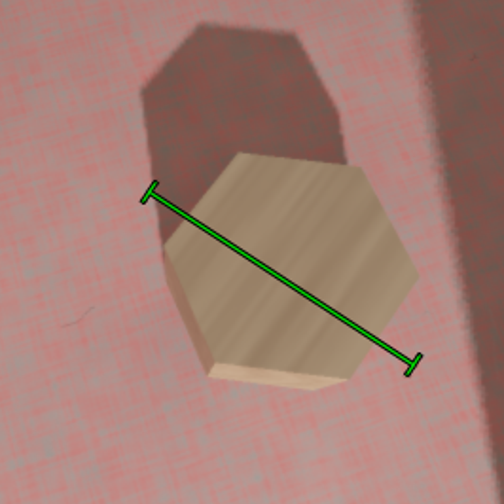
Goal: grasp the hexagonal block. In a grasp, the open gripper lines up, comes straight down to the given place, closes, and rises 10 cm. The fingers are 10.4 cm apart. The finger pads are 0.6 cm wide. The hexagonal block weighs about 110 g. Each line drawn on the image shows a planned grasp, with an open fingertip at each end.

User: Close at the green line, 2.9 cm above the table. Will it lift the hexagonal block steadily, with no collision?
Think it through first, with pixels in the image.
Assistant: Open fingertips: [149, 192] and [413, 364]
Way in: clear.
The fingers overlap it by 1.5 cm from their tips.
Width at the pads: 6.7 cm
Once gripped, the pads press on it head-on.
Weight: about 110 g
Center of mass: [278, 279], 0.1 cm horizontally from the middle of where it's gripped
The pads can hold that.
Answer: Yes
